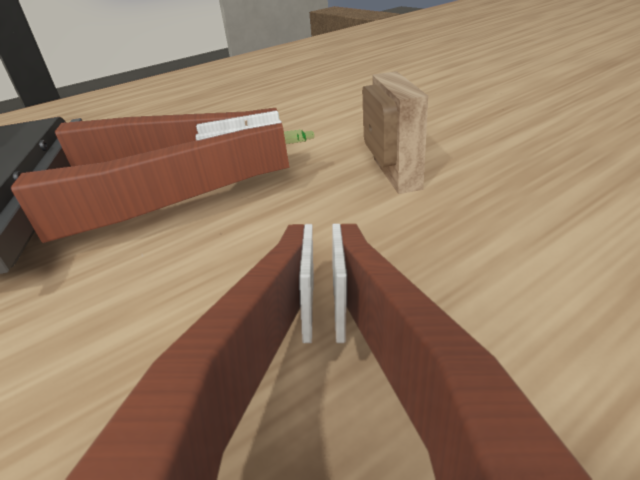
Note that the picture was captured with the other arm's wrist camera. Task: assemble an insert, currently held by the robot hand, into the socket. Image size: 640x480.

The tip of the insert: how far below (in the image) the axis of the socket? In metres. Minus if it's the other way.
-0.002

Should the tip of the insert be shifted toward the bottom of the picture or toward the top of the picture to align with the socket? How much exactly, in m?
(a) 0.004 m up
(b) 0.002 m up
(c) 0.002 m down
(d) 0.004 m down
c

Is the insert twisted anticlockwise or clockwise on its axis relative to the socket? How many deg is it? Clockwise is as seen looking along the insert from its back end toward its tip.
Can't tell exactly from this view: probably between 26° clockwise and 24° anticlockwise. A closer look or another angle would help.

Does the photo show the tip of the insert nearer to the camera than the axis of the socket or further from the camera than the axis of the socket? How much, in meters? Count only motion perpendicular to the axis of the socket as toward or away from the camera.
0.003 m further

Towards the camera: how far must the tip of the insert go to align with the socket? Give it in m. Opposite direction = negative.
0.003
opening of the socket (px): [370, 128]
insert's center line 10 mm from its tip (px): [293, 136]
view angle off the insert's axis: 75°

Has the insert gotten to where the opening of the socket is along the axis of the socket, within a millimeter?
no
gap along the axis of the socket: 0.028 m
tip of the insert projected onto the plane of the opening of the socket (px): [368, 125]
